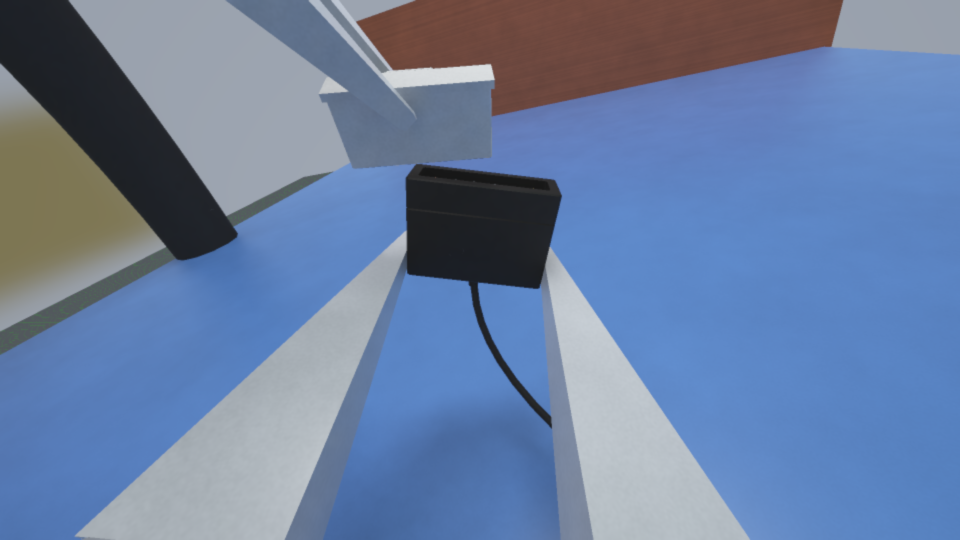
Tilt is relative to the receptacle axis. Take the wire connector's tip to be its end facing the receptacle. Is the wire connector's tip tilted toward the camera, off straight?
No.
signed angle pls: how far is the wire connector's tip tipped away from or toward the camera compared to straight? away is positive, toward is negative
+18°
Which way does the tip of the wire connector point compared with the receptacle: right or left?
Right
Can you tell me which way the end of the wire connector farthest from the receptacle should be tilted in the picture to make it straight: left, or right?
Right
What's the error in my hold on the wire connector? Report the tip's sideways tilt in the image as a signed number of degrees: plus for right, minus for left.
9°
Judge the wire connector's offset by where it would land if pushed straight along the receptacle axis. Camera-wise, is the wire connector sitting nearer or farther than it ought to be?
nearer
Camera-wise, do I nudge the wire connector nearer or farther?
farther
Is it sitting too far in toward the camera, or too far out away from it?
Too far in toward the camera
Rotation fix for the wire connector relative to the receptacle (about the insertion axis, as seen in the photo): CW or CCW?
CW
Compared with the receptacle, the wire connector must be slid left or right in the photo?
Right
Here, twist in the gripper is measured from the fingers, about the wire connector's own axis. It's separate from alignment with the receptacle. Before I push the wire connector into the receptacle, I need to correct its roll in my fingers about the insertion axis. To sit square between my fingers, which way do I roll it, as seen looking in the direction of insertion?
Counterclockwise
